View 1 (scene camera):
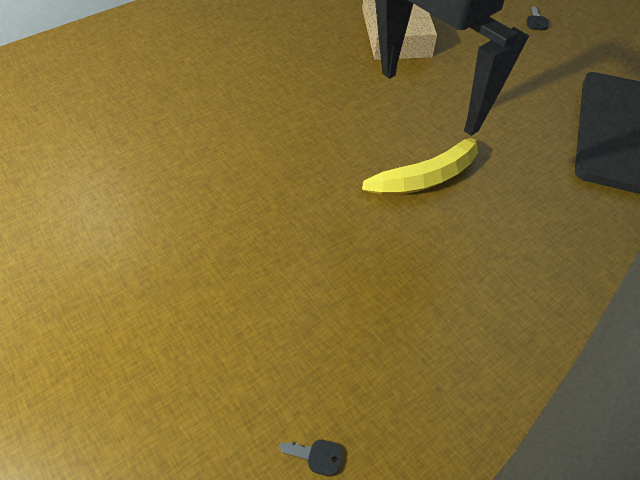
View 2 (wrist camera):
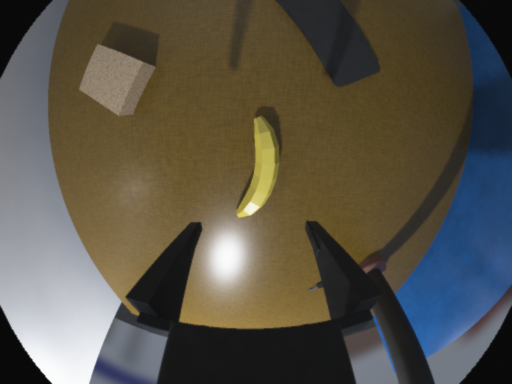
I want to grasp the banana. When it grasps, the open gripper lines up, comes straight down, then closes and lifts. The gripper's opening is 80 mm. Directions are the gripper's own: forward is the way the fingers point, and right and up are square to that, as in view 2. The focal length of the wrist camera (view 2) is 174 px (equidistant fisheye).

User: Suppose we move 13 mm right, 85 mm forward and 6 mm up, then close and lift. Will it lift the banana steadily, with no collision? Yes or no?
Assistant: Yes

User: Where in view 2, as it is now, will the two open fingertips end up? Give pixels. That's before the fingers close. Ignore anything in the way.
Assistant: [230, 178] and [297, 178]

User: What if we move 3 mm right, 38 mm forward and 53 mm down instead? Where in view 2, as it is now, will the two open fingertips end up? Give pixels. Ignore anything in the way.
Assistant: [220, 244] and [292, 243]

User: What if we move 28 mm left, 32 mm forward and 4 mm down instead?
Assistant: [183, 208] and [266, 208]
